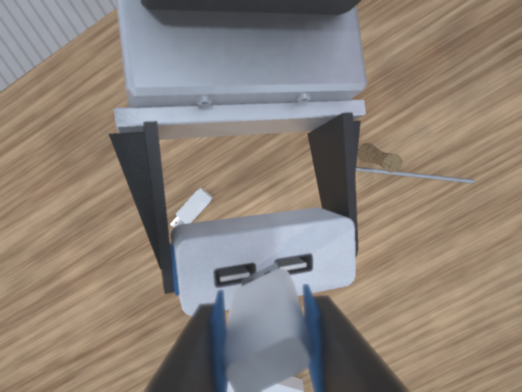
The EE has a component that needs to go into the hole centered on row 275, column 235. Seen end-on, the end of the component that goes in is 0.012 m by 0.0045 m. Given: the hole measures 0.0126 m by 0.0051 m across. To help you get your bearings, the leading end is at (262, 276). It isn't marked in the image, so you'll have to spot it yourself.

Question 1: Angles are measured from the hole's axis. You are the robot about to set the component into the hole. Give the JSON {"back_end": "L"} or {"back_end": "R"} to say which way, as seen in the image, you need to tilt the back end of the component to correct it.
{"back_end": "R"}
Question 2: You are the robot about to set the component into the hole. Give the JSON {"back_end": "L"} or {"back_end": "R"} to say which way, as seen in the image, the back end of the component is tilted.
{"back_end": "L"}
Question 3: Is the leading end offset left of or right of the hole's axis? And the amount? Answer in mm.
Right, 7.1 mm
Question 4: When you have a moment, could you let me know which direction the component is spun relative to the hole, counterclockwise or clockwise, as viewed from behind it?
Counterclockwise
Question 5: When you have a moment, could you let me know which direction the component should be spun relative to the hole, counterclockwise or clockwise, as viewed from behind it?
Clockwise
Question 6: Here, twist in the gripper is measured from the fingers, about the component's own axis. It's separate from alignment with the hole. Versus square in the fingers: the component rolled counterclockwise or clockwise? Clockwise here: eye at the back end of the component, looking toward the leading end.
Counterclockwise
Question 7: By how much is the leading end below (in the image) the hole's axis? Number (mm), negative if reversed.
-0.6
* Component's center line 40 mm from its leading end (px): (266, 341)
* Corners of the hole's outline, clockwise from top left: (215, 270), (253, 264), (254, 279), (216, 286)
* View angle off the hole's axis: 24 degrees
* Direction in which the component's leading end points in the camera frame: [-0.02, -0.12, 0.99]
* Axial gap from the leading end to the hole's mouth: 5.7 mm
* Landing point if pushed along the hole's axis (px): (256, 271)
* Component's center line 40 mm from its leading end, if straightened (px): (320, 339)
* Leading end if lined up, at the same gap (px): (240, 281)
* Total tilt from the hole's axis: 17 degrees
